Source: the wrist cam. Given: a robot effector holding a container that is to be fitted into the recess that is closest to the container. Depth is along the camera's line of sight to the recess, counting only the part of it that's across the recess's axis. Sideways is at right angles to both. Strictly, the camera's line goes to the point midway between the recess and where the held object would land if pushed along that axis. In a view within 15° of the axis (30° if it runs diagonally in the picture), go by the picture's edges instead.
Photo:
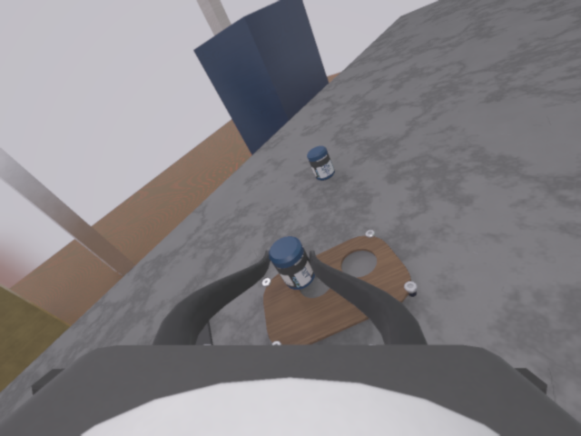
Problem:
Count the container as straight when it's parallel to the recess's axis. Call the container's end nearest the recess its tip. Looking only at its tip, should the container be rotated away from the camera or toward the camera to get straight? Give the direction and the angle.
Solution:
Toward the camera, 4°

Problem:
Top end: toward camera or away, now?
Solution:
toward

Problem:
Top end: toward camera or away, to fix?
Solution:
away

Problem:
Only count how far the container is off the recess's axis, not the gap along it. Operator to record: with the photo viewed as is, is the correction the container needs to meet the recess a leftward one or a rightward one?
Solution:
Rightward

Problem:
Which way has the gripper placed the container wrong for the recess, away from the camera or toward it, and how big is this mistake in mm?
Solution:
Away from the camera, 7 mm.
